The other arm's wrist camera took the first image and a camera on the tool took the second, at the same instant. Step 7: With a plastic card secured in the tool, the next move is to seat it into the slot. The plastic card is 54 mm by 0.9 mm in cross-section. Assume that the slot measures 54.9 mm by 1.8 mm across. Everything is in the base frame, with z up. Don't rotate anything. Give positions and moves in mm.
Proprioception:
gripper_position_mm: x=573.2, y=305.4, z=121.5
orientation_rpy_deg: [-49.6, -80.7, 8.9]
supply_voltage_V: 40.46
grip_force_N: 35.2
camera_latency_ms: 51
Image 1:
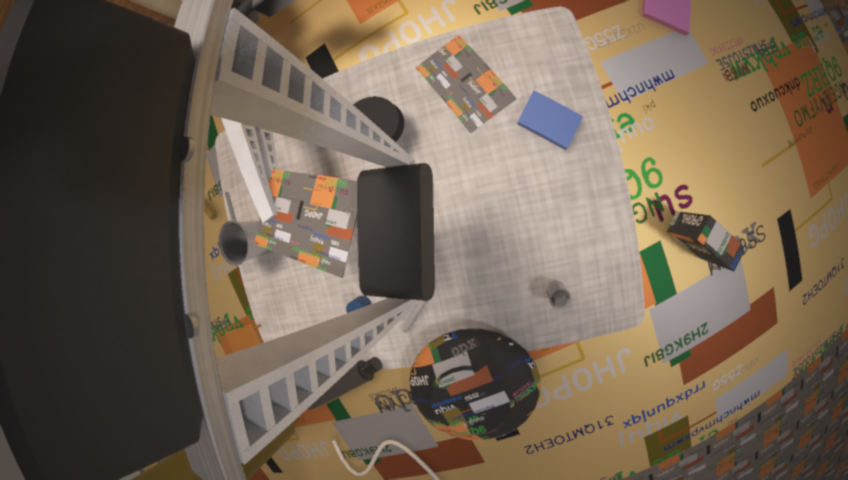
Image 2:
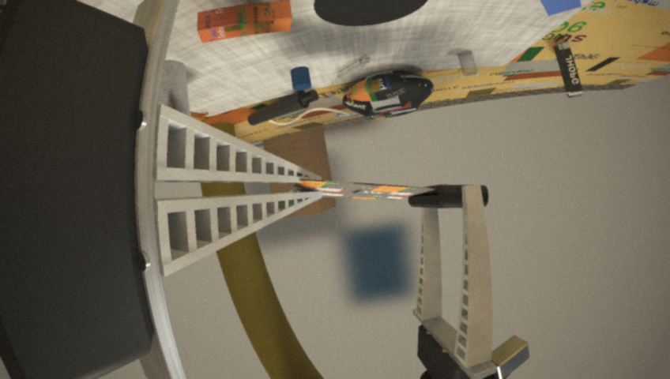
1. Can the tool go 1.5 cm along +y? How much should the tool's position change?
x=0.0, y=15.0, z=0.0

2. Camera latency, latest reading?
51 ms
